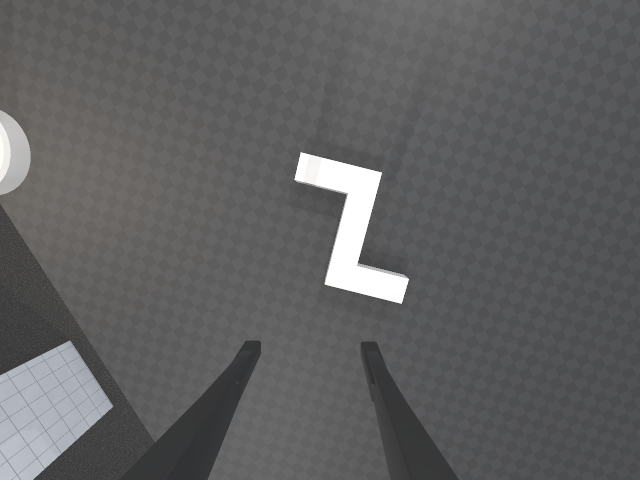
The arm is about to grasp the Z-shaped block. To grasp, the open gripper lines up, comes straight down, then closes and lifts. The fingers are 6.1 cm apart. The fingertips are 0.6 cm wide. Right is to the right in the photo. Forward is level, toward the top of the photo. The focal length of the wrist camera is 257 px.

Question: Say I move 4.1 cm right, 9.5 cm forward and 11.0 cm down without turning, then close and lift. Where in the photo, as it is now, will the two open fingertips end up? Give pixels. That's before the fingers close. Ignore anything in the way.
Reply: (327, 200) and (389, 199)

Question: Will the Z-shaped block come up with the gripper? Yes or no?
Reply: Yes

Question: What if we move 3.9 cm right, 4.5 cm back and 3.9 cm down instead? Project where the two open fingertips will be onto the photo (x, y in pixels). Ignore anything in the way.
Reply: (324, 376) and (403, 377)

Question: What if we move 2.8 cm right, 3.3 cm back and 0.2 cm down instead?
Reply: (307, 396) and (403, 397)

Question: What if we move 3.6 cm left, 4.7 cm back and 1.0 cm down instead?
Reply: (214, 404) and (303, 405)

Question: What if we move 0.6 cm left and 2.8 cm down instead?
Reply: (262, 327) and (346, 328)

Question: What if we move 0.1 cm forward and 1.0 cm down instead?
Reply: (265, 338) and (358, 339)

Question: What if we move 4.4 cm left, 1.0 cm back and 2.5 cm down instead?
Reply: (209, 342) and (293, 343)

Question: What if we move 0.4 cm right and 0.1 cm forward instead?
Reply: (267, 346) and (366, 347)

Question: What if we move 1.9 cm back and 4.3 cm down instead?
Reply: (275, 341) and (352, 342)
